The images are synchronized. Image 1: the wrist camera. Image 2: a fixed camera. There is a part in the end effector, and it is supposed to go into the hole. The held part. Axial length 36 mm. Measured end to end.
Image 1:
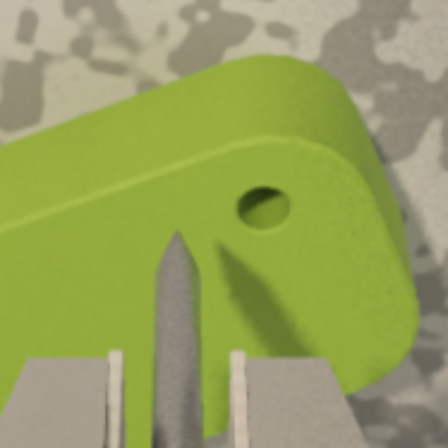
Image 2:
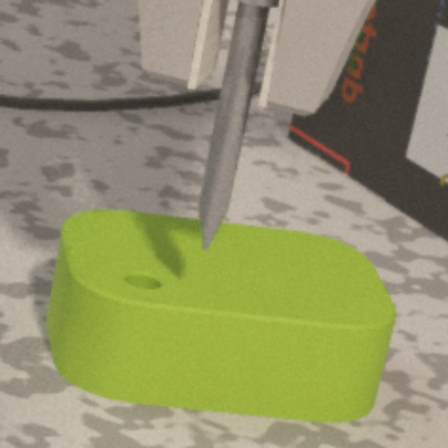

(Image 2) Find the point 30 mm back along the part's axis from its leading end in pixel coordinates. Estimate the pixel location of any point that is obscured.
[248, 33]
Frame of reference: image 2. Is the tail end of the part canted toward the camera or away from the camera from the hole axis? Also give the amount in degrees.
0.0°
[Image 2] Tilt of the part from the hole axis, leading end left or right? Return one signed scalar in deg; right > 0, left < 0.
0.0
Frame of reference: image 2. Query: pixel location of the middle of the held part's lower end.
[204, 249]
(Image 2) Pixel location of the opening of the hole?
[143, 280]
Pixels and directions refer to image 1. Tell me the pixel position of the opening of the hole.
[263, 210]
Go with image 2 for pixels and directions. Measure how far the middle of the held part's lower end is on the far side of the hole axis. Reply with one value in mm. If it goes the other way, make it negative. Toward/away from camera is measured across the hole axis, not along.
-5.0
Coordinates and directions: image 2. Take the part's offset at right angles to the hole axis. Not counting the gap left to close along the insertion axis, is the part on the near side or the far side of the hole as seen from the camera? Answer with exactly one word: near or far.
near
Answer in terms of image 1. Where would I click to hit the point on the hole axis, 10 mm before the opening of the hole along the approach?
[268, 276]
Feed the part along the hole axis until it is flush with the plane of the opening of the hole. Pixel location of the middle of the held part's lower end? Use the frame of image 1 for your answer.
[177, 181]
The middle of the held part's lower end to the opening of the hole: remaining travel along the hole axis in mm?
8.0 mm
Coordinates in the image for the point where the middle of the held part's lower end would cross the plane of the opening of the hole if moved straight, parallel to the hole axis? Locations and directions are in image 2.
[193, 304]
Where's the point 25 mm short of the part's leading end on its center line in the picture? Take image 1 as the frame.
[177, 426]
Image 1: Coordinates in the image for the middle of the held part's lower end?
[177, 232]
